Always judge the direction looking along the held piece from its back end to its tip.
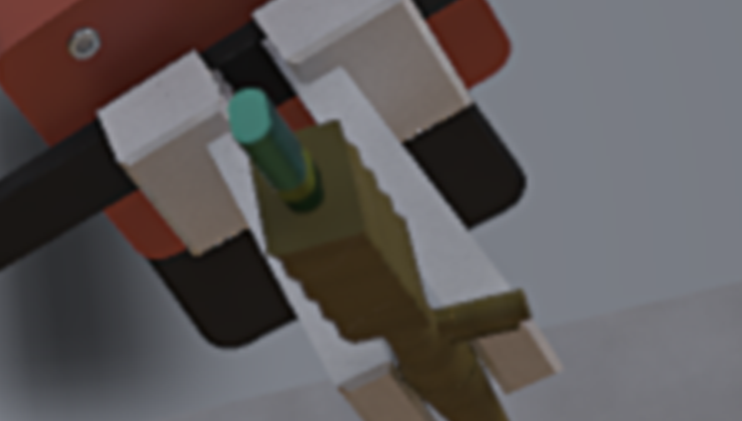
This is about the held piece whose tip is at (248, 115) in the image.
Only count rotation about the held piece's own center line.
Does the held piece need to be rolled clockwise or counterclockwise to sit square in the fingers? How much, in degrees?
16 degrees clockwise
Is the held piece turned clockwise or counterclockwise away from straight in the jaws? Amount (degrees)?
16 degrees counterclockwise
